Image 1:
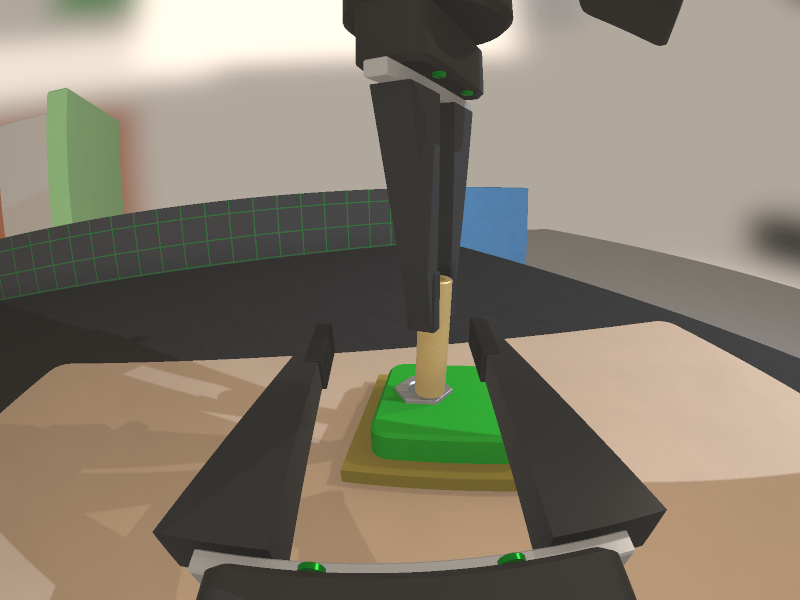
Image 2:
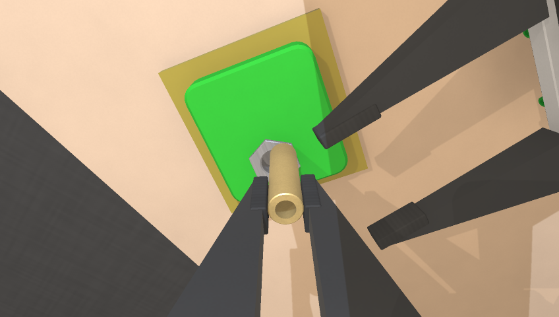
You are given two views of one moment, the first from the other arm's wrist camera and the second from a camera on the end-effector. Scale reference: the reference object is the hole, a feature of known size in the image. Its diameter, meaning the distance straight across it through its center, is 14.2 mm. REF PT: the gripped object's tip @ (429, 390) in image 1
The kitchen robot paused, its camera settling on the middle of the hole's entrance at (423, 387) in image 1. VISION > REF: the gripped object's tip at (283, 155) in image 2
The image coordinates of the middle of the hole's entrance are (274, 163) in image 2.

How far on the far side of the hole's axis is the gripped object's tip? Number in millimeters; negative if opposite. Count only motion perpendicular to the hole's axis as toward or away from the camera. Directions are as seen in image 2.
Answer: -5.1

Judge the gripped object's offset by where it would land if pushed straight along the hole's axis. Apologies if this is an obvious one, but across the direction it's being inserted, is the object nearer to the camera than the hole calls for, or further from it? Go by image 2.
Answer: nearer

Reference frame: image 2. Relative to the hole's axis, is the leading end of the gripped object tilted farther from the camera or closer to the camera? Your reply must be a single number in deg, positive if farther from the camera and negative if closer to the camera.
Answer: 3

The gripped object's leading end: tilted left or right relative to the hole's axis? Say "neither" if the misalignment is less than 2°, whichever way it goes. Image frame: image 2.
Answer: neither
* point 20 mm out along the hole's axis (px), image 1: (423, 349)
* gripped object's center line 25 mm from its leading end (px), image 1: (432, 341)
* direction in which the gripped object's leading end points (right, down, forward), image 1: [-0.02, 0.95, 0.31]
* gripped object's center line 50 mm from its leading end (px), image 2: (285, 205)
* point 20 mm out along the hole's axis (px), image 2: (274, 181)
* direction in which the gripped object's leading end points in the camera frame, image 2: [-0.02, -0.39, 0.92]
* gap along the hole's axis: 1.7 mm
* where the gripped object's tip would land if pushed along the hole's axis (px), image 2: (283, 154)
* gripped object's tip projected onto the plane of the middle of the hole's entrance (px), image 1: (429, 393)
